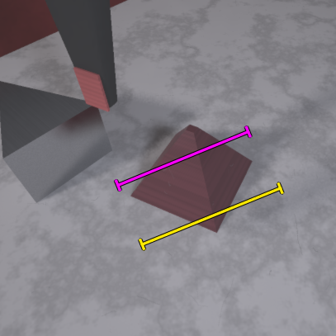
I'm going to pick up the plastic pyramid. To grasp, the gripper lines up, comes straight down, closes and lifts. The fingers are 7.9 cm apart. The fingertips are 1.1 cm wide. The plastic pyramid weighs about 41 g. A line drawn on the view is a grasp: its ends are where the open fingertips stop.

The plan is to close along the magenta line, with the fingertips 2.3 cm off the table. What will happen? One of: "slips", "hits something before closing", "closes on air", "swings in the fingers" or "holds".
slips
